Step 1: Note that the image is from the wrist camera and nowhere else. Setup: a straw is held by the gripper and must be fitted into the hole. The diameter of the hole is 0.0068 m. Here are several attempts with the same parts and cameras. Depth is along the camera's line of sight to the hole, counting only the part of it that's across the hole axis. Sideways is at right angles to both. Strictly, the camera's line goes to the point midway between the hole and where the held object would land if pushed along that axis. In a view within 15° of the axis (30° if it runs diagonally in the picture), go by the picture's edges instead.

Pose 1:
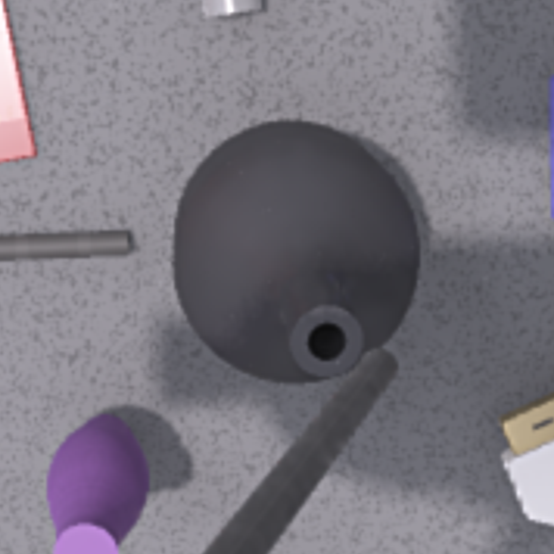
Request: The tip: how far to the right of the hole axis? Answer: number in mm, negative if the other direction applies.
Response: 6.3
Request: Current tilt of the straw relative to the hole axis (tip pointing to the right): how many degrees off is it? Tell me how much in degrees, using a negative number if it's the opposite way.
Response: 19.2
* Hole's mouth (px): (326, 341)
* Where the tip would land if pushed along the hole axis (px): (366, 340)
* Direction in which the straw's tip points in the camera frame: [0.34, -0.40, 0.85]

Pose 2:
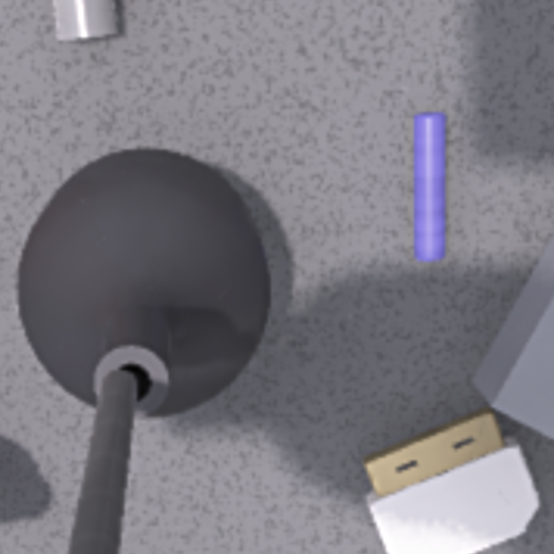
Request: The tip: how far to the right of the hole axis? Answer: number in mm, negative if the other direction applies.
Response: -1.9
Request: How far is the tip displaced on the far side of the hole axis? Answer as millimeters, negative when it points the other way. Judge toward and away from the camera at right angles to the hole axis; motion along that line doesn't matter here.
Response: 1.0
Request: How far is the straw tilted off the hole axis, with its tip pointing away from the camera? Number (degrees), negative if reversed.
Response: 0.3
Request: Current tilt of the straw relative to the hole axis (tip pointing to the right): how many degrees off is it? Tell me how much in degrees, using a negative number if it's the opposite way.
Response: -0.3
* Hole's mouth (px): (131, 382)
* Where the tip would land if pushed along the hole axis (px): (119, 386)
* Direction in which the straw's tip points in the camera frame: [-0.01, -0.38, 0.93]
